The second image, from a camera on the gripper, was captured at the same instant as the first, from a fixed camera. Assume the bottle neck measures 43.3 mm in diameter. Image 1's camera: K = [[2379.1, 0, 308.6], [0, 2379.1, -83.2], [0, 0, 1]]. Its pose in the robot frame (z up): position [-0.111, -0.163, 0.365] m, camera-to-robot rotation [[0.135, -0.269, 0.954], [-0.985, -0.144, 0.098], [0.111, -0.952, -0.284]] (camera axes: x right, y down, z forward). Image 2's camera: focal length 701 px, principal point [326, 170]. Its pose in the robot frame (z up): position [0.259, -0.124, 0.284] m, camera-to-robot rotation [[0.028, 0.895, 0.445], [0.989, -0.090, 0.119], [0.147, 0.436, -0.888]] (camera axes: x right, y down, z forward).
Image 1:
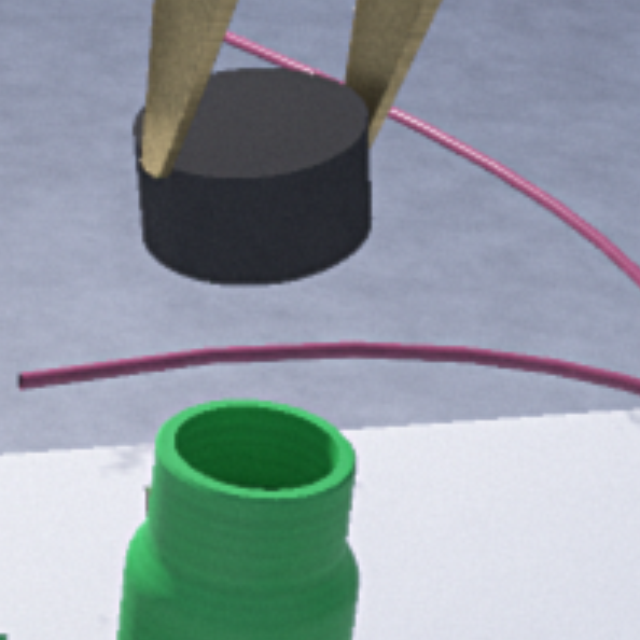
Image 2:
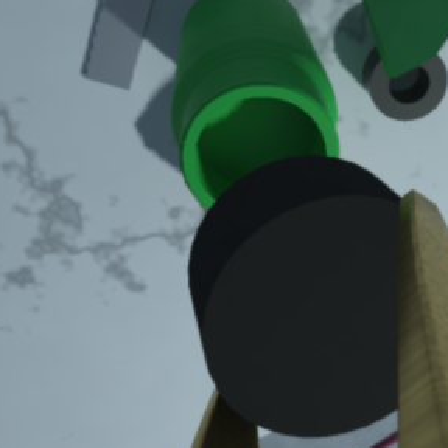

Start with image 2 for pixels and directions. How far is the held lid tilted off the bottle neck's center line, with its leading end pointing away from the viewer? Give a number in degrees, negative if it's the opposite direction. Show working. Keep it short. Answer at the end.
Leading end at [303, 264]
20 mm back along its center line: [331, 309]
If it were straight, that would be at [316, 324]
The difference has a component of 10.0 px toward the viewer
At about 4.34 px/mm, that's 10.0 / 4.34 = 2.3 mm
Its rear end leans asin(2.3 / 20) = 7° that way, so its leading end points away from the viewer
Answer: 7

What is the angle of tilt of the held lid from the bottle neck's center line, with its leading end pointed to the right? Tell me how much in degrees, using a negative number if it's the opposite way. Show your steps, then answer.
Leading end at [303, 264]
20 mm back along its center line: [331, 309]
If it were straight, that would be at [316, 324]
The difference has a component of 17.0 px to the right
At about 5.47 px/mm, that's 17.0 / 5.47 = 3.1 mm
Its rear end leans asin(3.1 / 20) = 9° that way, so its leading end points to the left
Answer: -9

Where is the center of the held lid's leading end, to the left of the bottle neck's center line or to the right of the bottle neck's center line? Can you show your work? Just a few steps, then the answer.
Leading end at [303, 264], bottle neck at [261, 158]
Gap along the axis ≈ 49.5 mm
Pushed straight on, it lands at [282, 163]
Its miss has a component of 19.7 px to the right
Scale that way ≈ 3.71 px/mm
Offset = 19.7 / 3.71 = 5.3 mm
Answer: Right

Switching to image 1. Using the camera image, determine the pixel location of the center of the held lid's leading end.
[257, 225]

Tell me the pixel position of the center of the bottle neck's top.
[257, 446]

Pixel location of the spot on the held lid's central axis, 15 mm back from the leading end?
[253, 162]

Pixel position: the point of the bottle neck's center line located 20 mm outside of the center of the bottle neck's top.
[267, 362]

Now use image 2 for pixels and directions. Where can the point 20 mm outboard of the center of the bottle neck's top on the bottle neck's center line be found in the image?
[266, 193]

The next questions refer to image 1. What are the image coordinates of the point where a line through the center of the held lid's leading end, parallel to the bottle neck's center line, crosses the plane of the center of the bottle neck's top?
[233, 438]

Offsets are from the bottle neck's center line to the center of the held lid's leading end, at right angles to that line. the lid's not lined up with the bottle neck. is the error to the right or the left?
to the left

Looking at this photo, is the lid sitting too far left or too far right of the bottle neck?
It's sitting too far left.
